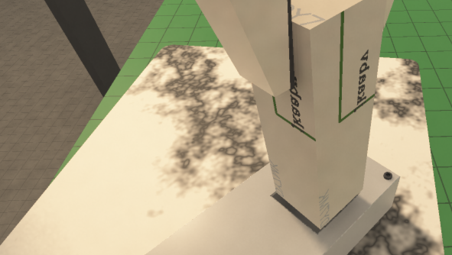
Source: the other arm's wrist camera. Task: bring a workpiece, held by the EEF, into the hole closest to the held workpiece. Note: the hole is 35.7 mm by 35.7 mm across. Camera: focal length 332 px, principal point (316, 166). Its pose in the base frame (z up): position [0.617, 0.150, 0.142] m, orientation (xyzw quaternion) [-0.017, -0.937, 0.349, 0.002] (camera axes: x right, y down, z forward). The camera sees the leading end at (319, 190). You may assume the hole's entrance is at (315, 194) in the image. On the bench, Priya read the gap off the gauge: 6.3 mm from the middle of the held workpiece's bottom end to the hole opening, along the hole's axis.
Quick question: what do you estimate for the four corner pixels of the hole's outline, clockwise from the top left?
(271, 195), (314, 161), (359, 192), (317, 233)
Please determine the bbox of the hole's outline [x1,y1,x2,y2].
[271, 161, 359, 233]
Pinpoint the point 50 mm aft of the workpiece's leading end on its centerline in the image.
(316, 125)
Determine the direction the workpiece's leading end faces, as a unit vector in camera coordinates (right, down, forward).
[0.04, 0.63, 0.78]
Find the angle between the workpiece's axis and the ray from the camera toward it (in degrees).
35 degrees
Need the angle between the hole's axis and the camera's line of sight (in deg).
36 degrees
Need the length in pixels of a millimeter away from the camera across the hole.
1.4
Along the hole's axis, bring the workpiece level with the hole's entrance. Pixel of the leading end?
(319, 197)
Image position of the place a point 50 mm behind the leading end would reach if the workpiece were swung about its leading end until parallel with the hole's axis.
(319, 123)
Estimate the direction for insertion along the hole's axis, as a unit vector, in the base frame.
[0.00, 0.00, -1.00]
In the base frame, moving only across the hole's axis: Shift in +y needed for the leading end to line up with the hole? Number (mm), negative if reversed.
-2
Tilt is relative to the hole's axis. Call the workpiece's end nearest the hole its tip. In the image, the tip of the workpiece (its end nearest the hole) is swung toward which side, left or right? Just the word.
right
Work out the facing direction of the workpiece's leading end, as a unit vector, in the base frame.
[-0.03, -0.03, -1.00]
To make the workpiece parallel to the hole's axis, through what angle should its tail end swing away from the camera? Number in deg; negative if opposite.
+2
